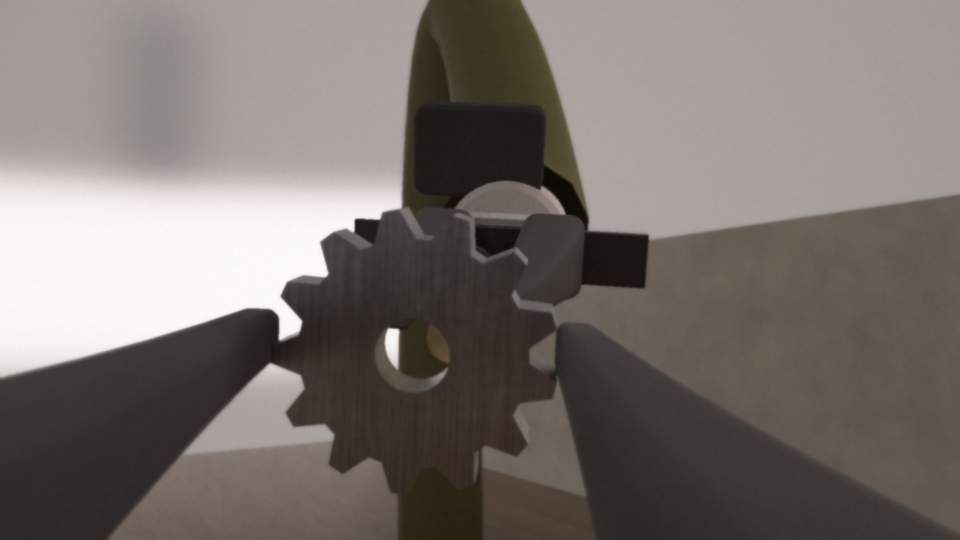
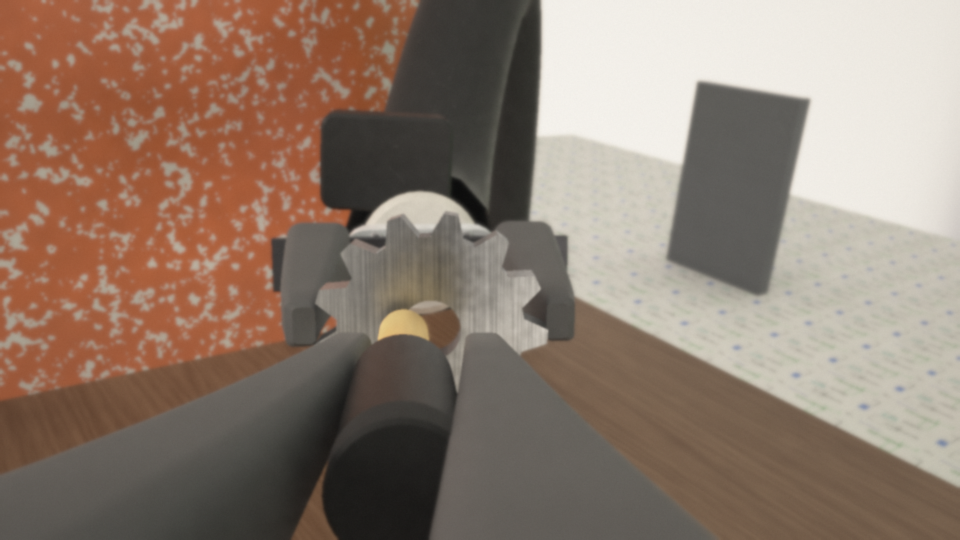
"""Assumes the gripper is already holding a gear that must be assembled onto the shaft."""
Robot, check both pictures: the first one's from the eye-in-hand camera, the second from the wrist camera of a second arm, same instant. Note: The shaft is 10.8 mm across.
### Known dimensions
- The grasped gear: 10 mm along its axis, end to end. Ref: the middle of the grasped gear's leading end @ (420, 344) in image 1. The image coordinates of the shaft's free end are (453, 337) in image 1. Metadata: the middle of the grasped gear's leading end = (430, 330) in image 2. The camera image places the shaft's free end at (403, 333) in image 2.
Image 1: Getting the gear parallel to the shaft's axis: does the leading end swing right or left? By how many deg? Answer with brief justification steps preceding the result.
Leading end at (420, 344)
10 mm back along its center line: (411, 356)
If it were straight, that would be at (415, 357)
The difference has a component of 3.5 px left
At about 5.44 px/mm, that's 3.5 / 5.44 = 0.6 mm
Its tail end leans asin(0.6 / 10) = 3° that way, so its leading end points right
Answer: 3 degrees left
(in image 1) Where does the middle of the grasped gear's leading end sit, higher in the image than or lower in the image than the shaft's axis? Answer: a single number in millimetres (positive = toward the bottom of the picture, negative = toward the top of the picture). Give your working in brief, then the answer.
Leading end at (420, 344), shaft at (453, 337)
Gap along the axis ≈ 4.7 mm
Pushed straight on, it lands at (422, 338)
Its miss has a component of 1.0 px toward the bottom of the picture
Scale that way ≈ 4.83 px/mm
Offset = 1.0 / 4.83 = 0.2 mm
Answer: +0.2
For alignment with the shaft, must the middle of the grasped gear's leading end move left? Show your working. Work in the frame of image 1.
Leading end at (420, 344), shaft at (453, 337)
Gap along the axis ≈ 4.7 mm
Pushed straight on, it lands at (422, 338)
Its miss has a component of 30.5 px left
Scale that way ≈ 4.94 px/mm
Offset = 30.5 / 4.94 = 6.2 mm
Answer: No
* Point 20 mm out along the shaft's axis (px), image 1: (447, 364)
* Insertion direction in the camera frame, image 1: [0.02, -0.15, 0.99]
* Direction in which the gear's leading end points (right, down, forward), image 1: [0.09, -0.13, 0.99]
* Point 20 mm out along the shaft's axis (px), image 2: (403, 316)
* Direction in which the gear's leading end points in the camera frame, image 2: [0.03, 0.15, -0.99]
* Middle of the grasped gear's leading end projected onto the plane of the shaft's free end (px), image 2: (431, 335)
